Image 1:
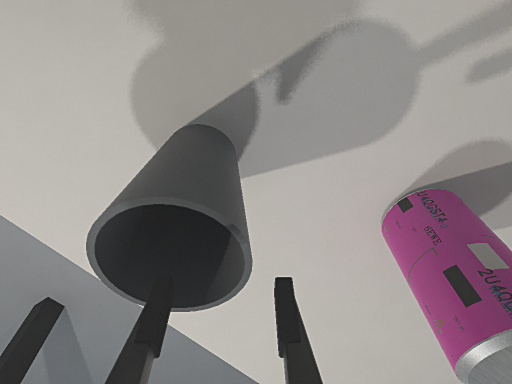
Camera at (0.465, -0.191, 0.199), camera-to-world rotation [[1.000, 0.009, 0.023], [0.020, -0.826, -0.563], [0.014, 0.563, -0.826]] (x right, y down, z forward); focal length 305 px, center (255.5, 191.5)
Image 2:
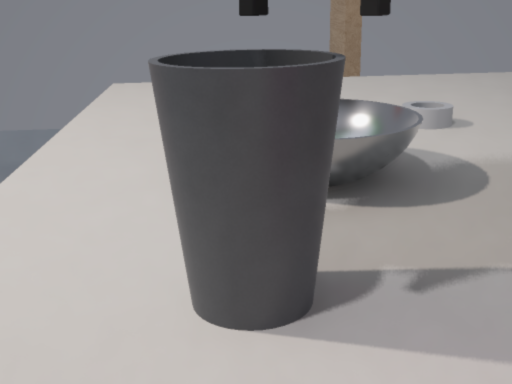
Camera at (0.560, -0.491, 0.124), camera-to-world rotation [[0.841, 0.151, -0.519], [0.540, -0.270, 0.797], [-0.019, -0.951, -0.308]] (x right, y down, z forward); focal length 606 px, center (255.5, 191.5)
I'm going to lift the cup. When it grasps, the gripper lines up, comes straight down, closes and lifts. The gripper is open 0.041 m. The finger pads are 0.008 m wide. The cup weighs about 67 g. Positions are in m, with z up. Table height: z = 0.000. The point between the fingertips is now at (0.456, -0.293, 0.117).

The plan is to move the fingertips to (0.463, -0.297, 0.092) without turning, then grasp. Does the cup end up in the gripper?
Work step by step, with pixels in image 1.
Open fingertips: (200, 248) and (285, 248)
Their height above the table: 0.092 m
Way in: clear.
The fingers overlap it by 0.009 m from their tips.
Width at the pads: 0.004 m
Once gripped, the pads press on it about 5° from head-on.
Weight: about 67 g
Center of mass: (190, 196), 0.035 m horizontally from the middle of where it's gripped
The pads can hold that.
Answer: Yes

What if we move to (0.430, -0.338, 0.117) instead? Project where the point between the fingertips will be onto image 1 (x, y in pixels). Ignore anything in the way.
(176, 343)

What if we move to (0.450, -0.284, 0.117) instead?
(208, 268)

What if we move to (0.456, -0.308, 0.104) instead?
(227, 282)

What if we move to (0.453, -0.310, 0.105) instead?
(222, 288)
